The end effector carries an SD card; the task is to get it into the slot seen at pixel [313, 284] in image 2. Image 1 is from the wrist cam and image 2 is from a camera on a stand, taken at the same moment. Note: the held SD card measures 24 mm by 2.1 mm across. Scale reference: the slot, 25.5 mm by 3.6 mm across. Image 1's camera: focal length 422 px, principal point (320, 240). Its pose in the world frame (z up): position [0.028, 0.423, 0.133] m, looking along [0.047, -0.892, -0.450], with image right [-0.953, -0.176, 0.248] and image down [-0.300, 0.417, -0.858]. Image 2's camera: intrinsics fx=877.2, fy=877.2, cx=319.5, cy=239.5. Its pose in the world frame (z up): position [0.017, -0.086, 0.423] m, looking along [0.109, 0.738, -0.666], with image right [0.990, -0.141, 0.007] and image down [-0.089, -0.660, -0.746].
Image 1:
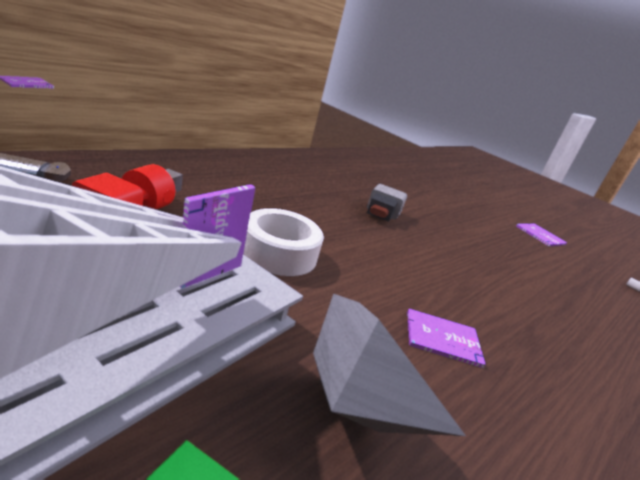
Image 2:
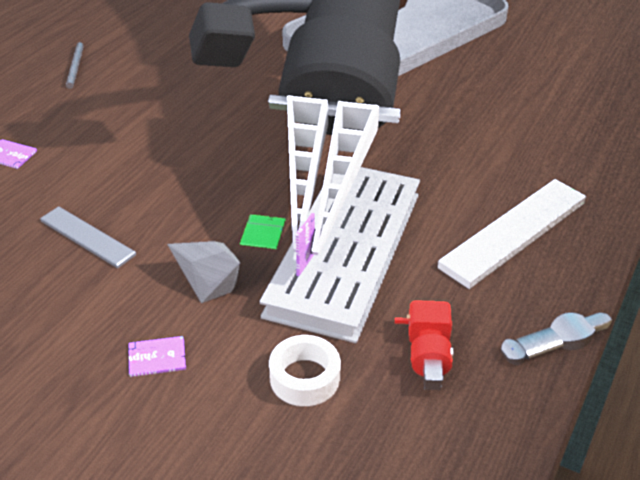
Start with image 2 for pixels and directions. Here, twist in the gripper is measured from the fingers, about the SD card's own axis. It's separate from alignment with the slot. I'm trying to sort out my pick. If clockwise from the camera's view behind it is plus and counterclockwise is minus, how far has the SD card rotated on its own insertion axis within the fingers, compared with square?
14°

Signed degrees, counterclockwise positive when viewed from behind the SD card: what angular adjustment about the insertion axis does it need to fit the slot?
+4

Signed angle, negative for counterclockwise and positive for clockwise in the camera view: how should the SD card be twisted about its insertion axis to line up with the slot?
-4°

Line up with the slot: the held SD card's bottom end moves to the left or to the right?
Right

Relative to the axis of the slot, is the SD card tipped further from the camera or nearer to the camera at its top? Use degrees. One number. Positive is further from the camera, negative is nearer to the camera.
4

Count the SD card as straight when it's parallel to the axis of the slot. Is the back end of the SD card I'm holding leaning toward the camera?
No.

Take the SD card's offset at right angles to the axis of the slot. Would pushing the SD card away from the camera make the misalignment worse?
Yes

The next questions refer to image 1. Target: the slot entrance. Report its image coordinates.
(209, 282)

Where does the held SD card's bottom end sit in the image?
(211, 275)

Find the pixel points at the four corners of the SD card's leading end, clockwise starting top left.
(177, 285), (237, 263), (241, 266), (181, 289)

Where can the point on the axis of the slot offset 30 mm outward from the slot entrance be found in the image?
(221, 209)

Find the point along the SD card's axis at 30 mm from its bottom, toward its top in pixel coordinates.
(221, 198)

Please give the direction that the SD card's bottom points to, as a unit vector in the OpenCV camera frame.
[-0.24, 0.83, 0.51]

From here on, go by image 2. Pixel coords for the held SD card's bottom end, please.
(306, 264)

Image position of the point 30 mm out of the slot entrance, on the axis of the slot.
(313, 249)

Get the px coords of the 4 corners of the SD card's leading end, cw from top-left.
(312, 253), (315, 253), (299, 276), (296, 275)

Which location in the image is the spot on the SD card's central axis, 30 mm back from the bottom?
(305, 226)

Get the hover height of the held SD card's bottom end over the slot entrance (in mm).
9.3 mm

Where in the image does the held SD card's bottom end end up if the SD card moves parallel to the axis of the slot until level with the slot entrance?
(306, 275)

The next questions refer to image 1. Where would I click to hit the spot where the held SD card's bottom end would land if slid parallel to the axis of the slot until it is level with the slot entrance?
(207, 297)
